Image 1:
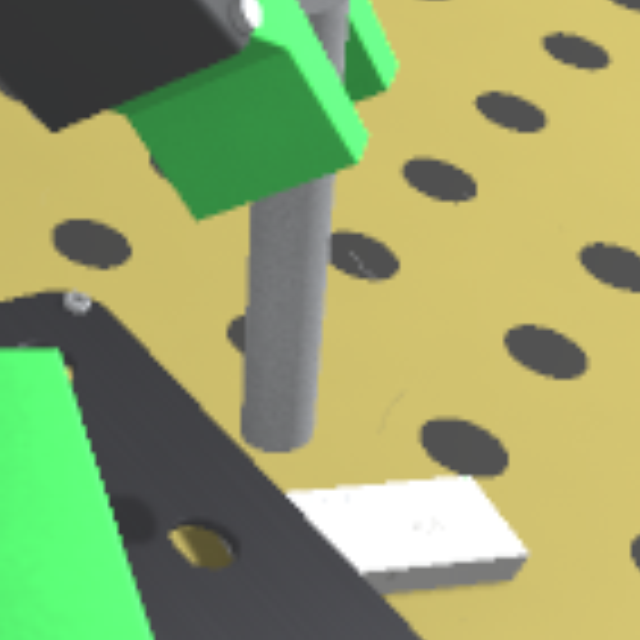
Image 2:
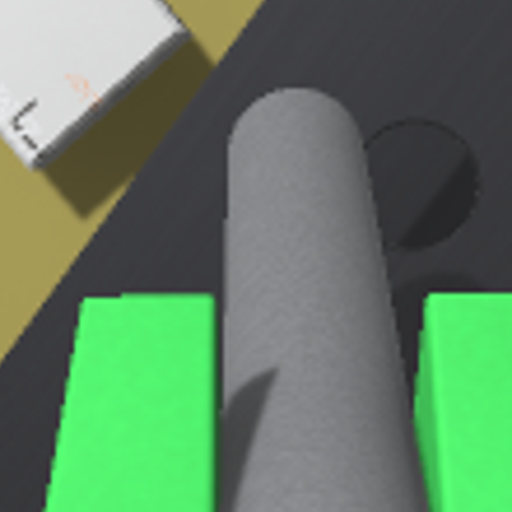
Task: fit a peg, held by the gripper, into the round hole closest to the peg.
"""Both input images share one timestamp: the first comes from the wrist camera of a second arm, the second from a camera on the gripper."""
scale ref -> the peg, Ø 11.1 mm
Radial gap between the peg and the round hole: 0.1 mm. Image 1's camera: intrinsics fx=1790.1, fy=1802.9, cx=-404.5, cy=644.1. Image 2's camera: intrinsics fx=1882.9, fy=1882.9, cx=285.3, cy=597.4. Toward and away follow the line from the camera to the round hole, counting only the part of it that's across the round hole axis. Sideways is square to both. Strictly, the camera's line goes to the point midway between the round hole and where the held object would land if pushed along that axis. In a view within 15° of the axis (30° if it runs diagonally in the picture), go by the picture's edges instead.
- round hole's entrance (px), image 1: (204, 541)
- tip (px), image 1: (277, 430)
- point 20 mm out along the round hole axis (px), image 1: (249, 452)
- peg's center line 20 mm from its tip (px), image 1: (283, 329)
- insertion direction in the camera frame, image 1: [-0.10, 0.66, 0.75]
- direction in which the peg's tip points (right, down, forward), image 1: [0.22, 0.68, 0.70]
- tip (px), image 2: (296, 155)
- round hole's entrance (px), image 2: (414, 187)
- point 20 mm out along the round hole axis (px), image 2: (412, 190)
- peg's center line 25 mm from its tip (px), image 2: (304, 264)
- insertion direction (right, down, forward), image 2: [0.08, -0.23, 0.97]
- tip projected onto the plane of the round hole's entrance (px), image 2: (310, 156)
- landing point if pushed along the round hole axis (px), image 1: (234, 513)
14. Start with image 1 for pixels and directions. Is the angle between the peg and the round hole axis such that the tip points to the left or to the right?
right
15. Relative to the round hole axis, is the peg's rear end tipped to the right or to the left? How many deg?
left, 17°
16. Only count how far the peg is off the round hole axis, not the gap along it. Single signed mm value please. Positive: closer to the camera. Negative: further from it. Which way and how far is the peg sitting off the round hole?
-9.6
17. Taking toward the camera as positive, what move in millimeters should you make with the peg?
9.6 mm
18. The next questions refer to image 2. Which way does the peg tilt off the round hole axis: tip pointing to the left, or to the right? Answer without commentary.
left
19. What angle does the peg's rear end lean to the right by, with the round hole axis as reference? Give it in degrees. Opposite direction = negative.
5
